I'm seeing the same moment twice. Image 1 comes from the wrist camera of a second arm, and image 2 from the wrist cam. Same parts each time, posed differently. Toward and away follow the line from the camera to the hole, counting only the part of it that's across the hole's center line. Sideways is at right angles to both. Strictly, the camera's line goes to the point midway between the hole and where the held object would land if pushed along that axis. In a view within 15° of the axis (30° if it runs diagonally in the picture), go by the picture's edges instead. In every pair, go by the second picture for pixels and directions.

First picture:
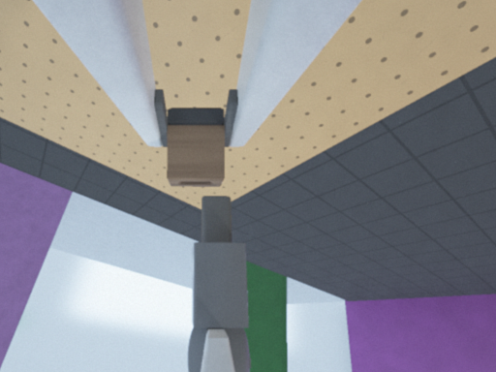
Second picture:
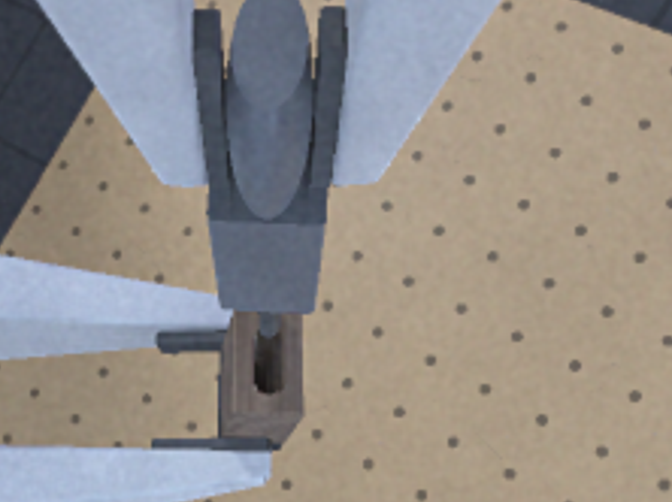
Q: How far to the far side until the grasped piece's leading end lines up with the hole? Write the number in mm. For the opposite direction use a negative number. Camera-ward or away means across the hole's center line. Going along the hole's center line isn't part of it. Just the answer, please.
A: -6.2

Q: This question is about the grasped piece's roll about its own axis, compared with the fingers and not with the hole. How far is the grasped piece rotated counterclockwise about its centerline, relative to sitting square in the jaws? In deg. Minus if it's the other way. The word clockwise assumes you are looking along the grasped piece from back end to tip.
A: -3
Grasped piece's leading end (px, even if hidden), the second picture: (270, 310)
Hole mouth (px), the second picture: (268, 361)
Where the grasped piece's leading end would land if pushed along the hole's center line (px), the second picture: (265, 322)

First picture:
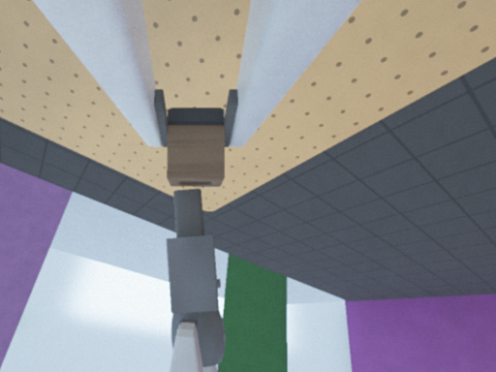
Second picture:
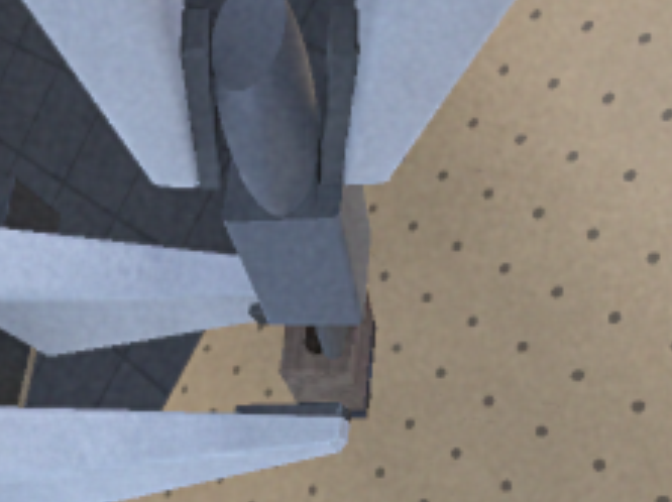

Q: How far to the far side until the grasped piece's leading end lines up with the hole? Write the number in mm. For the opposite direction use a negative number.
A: 3.9

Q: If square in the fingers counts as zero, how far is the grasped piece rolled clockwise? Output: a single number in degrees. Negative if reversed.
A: 7
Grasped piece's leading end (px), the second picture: (335, 333)
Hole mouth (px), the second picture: (320, 320)
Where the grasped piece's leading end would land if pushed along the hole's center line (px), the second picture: (337, 337)
